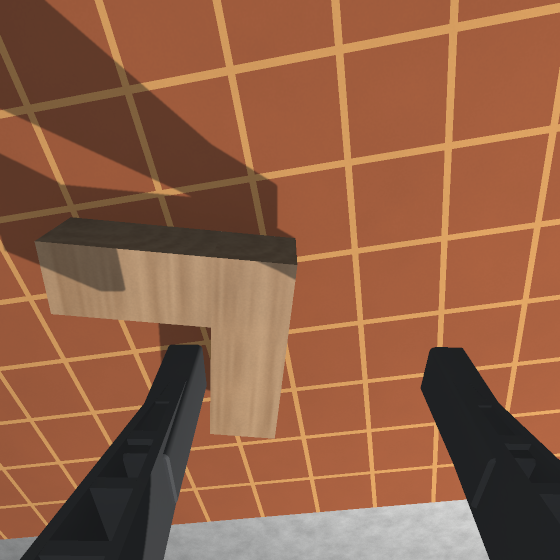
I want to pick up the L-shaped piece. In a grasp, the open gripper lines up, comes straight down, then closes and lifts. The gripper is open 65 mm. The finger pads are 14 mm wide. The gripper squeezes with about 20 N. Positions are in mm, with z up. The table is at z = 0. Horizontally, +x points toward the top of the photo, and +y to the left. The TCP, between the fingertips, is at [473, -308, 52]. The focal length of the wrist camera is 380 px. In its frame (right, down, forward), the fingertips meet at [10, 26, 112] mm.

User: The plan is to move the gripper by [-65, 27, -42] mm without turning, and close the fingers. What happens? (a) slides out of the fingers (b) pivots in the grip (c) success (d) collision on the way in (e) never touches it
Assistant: c
